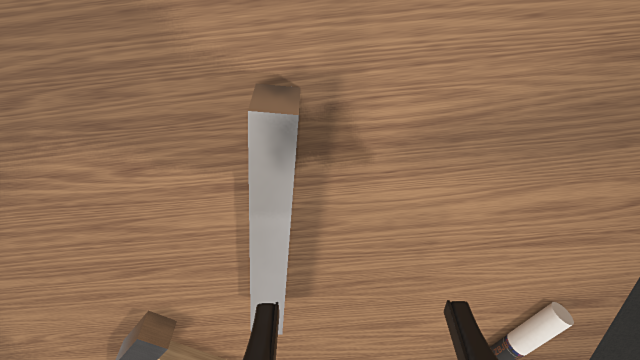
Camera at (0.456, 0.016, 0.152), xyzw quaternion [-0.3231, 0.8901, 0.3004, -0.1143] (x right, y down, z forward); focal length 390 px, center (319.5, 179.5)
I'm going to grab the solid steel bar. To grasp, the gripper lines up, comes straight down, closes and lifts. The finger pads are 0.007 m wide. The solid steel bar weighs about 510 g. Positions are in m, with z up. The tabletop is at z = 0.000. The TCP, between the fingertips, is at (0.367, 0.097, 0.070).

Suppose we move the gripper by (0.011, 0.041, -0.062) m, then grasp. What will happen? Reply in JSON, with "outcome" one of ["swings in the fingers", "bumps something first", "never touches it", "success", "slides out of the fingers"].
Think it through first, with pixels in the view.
Open fingertips: (223, 232) and (337, 231)
Their height above the table: 0.008 m
Way in: clear.
The fingers overlap it by 0.016 m from their tips.
Width at the pads: 0.019 m
Once gripped, the pads press on it about 5° from head-on.
Weight: about 510 g
Center of mass: (271, 231), 0.005 m horizontally from the middle of where it's gripped
The pads can hold that.
Answer: {"outcome": "success"}

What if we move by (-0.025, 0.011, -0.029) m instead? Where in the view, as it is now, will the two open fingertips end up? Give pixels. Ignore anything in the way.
(314, 283) and (444, 282)

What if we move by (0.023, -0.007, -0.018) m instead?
(241, 230) and (404, 228)

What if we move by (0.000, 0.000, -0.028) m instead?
(284, 247) and (426, 246)

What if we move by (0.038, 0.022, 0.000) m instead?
(150, 294) and (323, 293)

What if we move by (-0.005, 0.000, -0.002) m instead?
(290, 308) and (452, 306)

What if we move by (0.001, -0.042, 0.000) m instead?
(358, 241) and (552, 239)
